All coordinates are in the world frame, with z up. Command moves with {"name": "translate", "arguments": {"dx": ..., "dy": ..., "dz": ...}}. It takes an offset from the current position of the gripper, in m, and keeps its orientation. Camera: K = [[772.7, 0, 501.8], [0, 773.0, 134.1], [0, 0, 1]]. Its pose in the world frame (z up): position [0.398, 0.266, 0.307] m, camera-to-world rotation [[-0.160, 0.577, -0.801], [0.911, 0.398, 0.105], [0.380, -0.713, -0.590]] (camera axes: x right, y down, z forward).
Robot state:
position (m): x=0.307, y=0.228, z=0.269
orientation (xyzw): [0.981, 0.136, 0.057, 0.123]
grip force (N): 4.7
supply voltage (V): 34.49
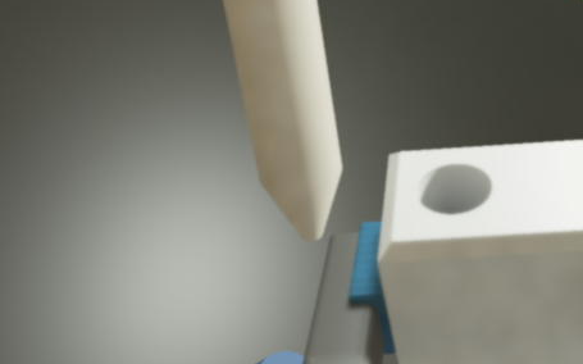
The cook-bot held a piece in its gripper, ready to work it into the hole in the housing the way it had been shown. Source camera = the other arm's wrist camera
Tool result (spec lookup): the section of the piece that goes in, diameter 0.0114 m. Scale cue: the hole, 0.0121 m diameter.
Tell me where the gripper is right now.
x=0.307, y=0.228, z=0.269
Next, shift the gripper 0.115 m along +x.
{"name": "translate", "arguments": {"dx": 0.115, "dy": 0.000, "dz": 0.000}}
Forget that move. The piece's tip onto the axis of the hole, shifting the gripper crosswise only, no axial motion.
{"name": "translate", "arguments": {"dx": -0.013, "dy": 0.017, "dz": 0.008}}
